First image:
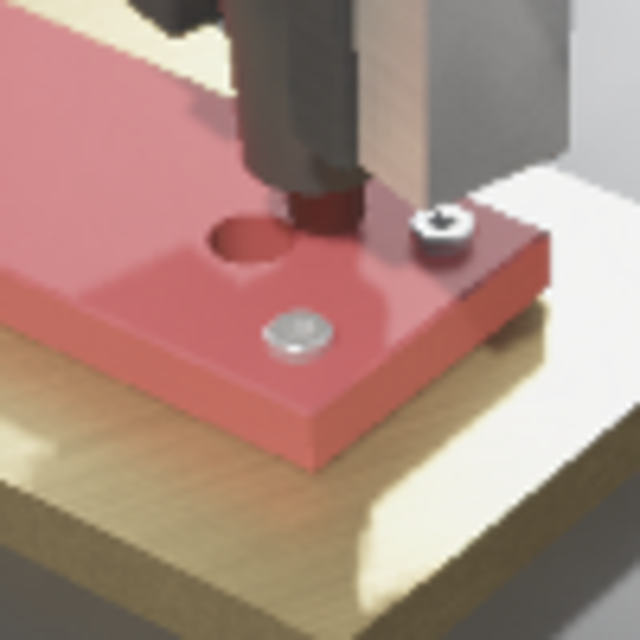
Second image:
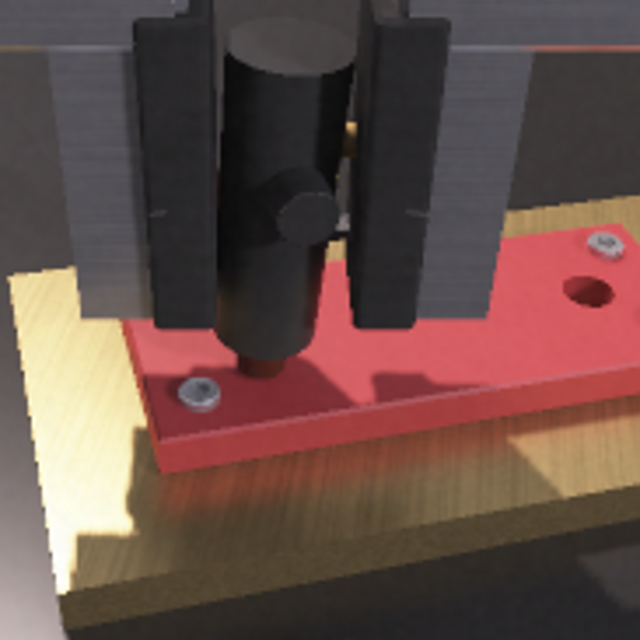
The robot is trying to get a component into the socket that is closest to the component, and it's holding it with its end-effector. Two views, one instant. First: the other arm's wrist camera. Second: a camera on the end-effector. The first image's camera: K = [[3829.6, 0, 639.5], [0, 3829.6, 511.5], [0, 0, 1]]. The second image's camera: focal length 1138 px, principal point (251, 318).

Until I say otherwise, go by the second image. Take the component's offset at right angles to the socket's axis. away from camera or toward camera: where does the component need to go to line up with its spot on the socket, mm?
away from camera, 5.4 mm
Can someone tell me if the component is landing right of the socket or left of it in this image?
It's landing left of it.
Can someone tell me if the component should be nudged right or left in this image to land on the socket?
It should be nudged right.
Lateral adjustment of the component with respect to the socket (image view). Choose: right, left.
Right
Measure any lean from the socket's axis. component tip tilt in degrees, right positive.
-2
